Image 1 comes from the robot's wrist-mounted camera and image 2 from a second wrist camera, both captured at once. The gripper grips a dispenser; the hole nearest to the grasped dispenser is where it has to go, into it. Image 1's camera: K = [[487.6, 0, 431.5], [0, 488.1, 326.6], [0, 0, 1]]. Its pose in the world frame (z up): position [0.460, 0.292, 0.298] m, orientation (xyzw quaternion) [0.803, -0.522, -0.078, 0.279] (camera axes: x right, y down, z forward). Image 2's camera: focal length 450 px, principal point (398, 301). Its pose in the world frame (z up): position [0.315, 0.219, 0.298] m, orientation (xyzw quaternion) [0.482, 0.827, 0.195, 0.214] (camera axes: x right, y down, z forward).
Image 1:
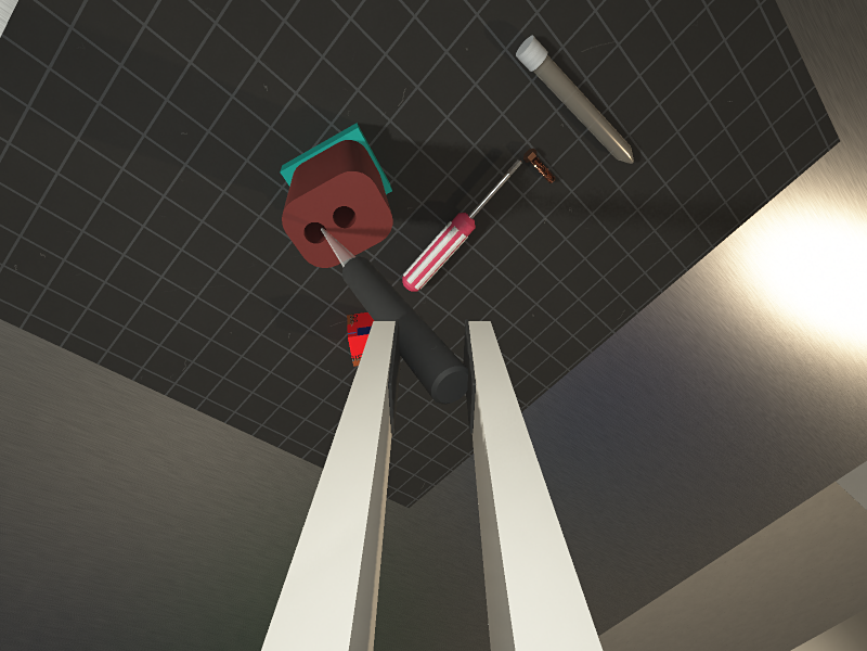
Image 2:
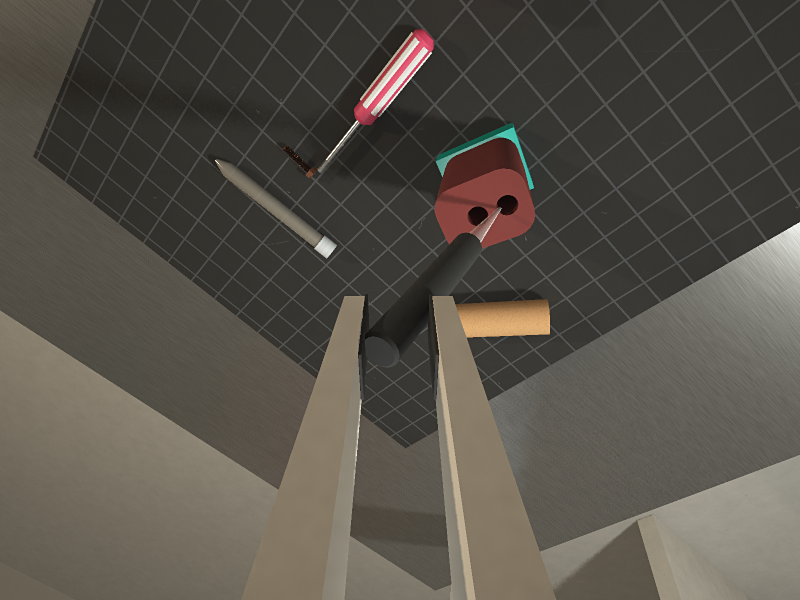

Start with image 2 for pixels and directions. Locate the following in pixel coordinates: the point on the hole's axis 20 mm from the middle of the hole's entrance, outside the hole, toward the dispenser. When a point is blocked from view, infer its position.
(508, 220)

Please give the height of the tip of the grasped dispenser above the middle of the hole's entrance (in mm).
0.4 mm

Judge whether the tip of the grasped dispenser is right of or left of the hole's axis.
left

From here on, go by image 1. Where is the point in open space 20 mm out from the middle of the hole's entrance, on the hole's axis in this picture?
(313, 250)

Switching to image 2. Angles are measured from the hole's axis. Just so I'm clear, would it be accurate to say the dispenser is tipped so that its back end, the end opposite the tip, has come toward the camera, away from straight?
Yes

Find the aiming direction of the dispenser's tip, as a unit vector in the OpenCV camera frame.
[0.44, -0.48, 0.76]

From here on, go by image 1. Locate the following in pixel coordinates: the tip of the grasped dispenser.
(322, 229)

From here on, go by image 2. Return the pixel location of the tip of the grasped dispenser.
(499, 208)

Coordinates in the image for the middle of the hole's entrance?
(507, 205)

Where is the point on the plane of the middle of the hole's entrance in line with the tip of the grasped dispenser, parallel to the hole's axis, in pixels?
(499, 208)

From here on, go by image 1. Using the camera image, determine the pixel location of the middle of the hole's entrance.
(315, 233)

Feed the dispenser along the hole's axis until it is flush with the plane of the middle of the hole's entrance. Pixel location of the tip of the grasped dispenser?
(322, 229)

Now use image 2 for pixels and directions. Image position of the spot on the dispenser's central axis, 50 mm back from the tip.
(466, 247)

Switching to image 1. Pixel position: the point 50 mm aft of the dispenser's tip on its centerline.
(358, 273)

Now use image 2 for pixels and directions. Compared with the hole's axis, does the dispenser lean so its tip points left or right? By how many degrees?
right, 16 degrees

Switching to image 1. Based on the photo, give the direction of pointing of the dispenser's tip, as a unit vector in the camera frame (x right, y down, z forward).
[-0.44, -0.48, 0.76]
